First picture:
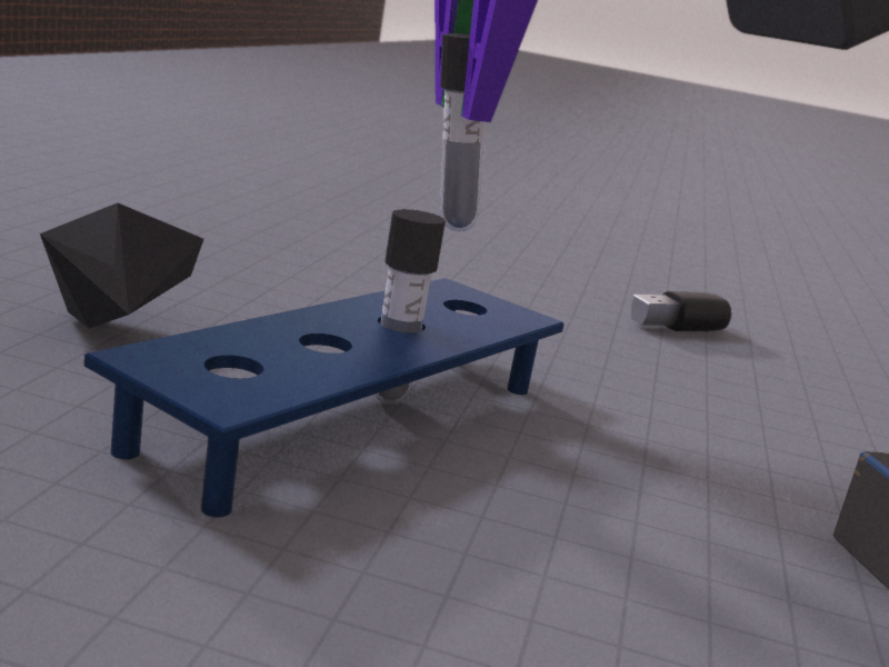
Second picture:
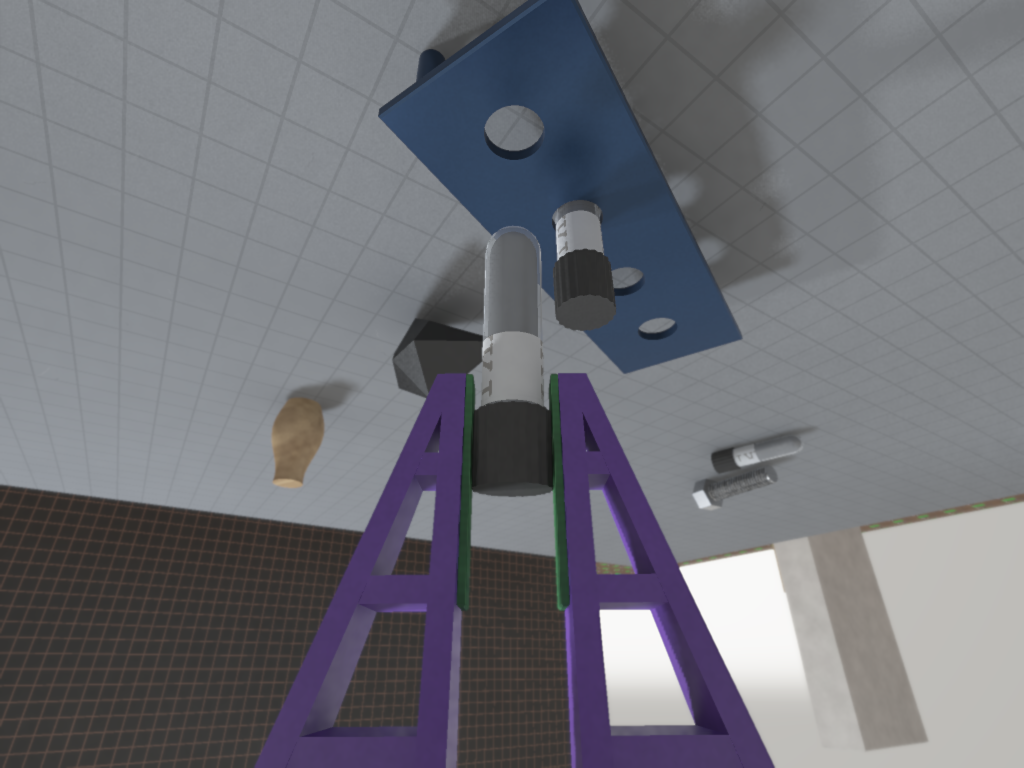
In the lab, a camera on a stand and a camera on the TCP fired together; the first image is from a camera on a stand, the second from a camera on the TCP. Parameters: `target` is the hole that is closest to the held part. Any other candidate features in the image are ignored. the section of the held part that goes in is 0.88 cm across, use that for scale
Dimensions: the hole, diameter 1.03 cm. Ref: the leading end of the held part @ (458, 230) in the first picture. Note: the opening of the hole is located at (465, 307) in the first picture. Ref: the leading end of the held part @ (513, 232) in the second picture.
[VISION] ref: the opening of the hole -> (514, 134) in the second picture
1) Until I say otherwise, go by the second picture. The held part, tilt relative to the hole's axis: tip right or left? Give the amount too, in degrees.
1° right
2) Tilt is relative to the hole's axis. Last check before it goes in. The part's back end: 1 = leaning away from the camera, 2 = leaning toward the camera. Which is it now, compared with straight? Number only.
1
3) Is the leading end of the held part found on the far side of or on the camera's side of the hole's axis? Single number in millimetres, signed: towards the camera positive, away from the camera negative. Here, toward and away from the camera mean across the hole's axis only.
-5
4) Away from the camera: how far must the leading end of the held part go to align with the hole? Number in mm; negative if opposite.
-5
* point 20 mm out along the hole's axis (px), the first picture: (480, 222)
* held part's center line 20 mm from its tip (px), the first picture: (463, 140)
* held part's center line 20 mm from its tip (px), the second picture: (512, 343)
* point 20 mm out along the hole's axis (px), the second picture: (515, 219)
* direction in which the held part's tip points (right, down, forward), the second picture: [0.01, -0.93, 0.37]
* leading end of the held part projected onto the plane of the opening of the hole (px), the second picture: (512, 158)
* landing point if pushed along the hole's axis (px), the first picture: (445, 305)
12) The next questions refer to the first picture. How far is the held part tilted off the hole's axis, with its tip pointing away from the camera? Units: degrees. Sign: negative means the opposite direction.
2
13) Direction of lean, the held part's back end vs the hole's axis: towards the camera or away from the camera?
towards
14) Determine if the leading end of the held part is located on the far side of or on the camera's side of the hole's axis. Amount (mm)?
2 mm to the camera's side
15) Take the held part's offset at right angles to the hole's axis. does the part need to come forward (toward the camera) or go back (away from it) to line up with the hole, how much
back, 2 mm
